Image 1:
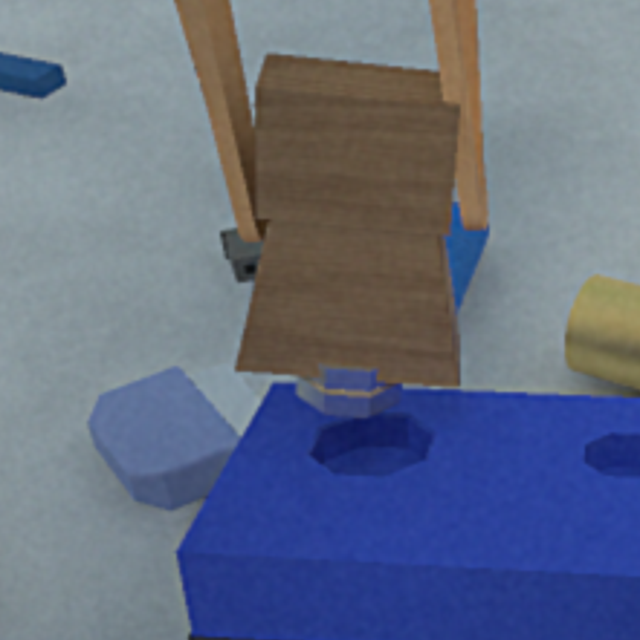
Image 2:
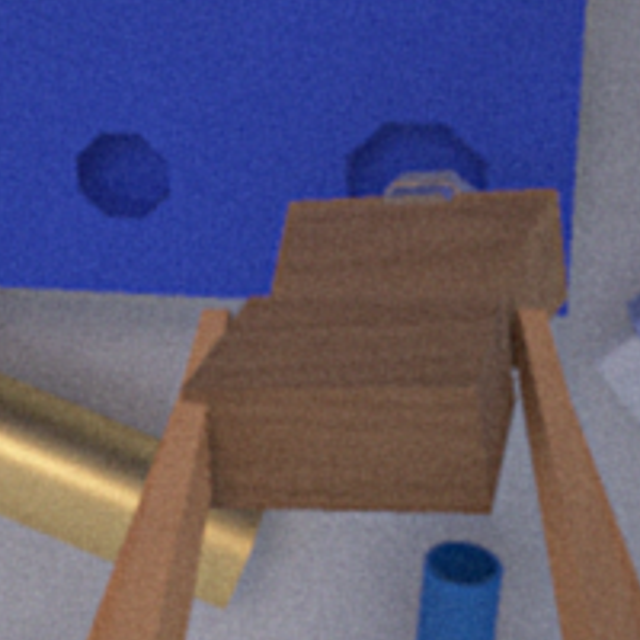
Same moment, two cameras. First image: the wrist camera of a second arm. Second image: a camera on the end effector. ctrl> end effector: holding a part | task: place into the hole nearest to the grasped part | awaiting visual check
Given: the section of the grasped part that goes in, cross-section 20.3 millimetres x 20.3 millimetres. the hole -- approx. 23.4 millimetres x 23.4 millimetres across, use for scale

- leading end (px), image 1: (350, 389)
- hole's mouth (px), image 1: (371, 442)
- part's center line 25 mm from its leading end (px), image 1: (354, 279)
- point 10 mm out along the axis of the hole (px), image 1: (367, 399)
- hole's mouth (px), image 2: (415, 188)
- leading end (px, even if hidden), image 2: (435, 229)
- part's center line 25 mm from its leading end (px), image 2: (404, 296)
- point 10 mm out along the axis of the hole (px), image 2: (411, 213)
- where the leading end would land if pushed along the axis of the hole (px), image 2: (438, 200)
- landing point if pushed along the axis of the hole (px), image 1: (354, 436)
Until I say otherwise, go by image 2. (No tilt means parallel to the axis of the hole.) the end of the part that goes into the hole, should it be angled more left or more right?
left
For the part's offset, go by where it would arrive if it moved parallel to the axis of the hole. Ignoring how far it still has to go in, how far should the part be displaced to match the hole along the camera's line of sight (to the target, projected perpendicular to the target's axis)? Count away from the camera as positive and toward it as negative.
-1.7 mm
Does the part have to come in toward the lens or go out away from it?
in
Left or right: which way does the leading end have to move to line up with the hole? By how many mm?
4.1 mm left
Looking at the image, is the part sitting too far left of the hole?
No
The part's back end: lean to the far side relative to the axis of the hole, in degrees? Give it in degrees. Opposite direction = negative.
-3
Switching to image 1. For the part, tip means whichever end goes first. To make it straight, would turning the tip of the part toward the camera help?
Yes
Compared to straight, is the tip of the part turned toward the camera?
No
